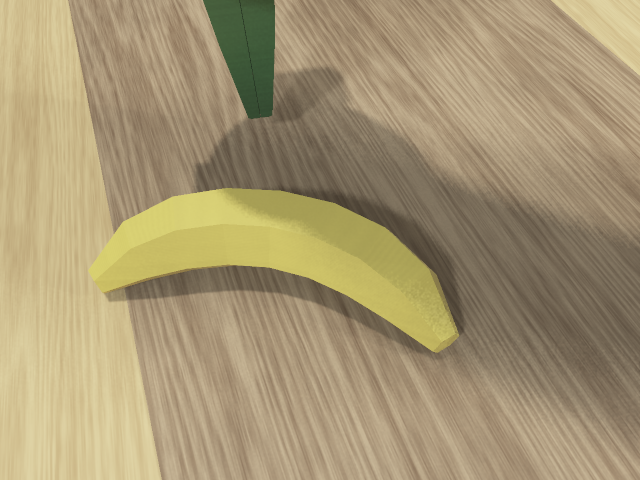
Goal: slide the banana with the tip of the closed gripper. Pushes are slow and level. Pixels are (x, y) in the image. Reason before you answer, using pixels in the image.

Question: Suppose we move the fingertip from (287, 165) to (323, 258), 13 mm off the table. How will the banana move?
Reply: Center of mass: (275, 247)
Looking along the push, its line passes 15 mm left of the center of mass.
Pushing on the left turns it clockwise.
Answer: It slides, and turns clockwise by about 25° (seen from above).
